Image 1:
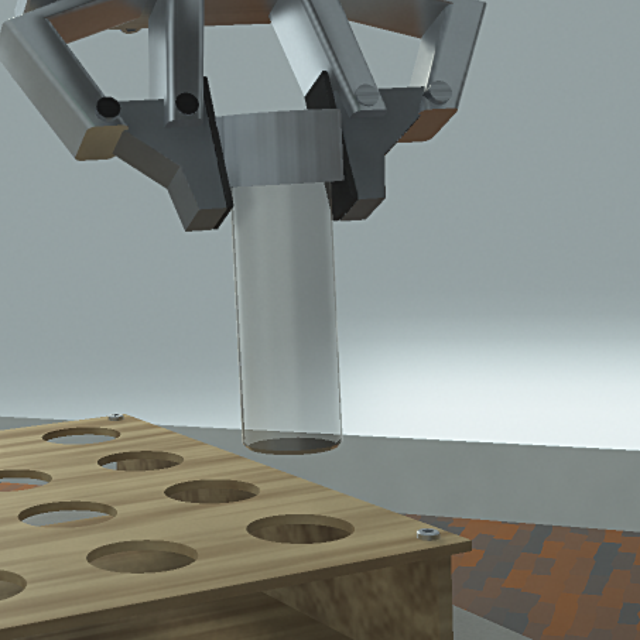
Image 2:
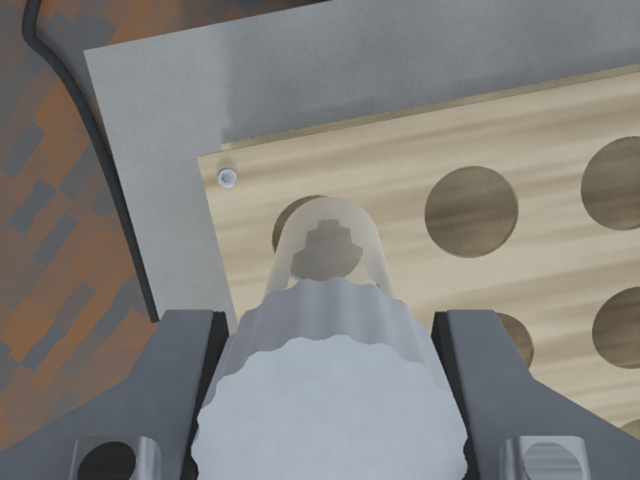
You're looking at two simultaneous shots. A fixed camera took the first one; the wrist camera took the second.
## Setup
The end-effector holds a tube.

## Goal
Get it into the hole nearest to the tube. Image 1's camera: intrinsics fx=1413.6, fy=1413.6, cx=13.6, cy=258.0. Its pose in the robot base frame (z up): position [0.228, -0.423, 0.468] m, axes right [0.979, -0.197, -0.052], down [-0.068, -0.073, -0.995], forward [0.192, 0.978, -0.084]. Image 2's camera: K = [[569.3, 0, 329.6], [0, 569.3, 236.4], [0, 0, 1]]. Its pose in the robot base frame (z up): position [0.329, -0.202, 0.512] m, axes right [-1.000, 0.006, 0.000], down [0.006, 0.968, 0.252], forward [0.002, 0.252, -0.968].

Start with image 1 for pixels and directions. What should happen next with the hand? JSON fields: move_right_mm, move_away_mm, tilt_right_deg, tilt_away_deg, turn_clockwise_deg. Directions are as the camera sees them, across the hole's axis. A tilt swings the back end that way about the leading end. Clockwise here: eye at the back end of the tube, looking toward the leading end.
{"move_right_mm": 0.9, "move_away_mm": 4.8, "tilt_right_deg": 1, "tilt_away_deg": -2, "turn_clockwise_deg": 0}
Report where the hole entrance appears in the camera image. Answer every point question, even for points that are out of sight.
[300, 528]
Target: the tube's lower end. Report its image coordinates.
[292, 446]
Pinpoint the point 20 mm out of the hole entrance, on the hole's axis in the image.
[296, 427]
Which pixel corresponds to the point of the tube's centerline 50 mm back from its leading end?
[279, 183]
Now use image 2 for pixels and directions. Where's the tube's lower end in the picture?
[329, 243]
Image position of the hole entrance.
[318, 241]
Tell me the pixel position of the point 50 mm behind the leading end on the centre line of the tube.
[329, 380]
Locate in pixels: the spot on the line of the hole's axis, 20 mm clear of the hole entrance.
[316, 268]
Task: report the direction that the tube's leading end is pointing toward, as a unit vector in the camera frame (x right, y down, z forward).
[0.00, -0.28, 0.96]
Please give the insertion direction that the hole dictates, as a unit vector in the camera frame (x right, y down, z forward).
[0.00, -0.25, 0.97]
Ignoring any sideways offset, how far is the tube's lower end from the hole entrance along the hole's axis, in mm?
17.4 mm
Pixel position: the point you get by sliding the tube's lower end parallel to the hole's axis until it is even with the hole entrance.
[329, 222]
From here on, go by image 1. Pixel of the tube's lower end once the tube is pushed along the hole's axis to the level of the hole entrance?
[295, 535]
